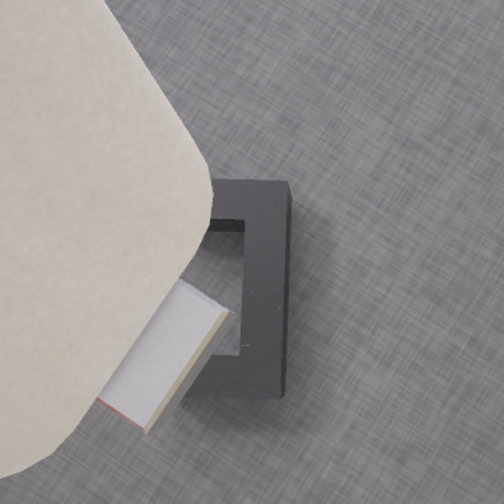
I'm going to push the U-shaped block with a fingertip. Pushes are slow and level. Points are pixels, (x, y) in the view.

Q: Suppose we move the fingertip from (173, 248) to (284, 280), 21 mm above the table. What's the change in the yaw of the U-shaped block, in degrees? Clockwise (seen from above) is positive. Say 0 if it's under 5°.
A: 20
